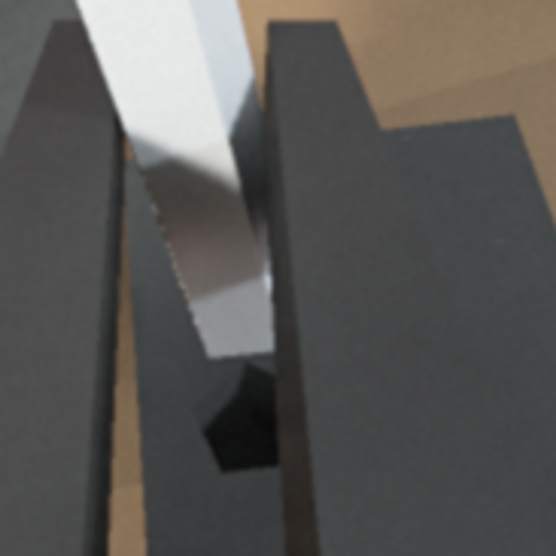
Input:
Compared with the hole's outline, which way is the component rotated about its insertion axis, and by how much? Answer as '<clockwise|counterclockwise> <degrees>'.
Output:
clockwise 5
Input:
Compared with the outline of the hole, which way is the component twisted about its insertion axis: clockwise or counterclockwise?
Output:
It's twisted clockwise.
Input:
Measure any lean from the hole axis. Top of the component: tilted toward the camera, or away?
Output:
Toward
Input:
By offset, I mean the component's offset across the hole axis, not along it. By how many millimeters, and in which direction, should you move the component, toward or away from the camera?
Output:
6.9 mm toward the camera
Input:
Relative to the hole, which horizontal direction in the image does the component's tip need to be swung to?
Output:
Left
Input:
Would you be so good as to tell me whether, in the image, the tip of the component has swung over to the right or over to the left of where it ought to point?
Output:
It has swung 6° over to the right.
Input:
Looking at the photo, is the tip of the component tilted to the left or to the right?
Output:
To the right.
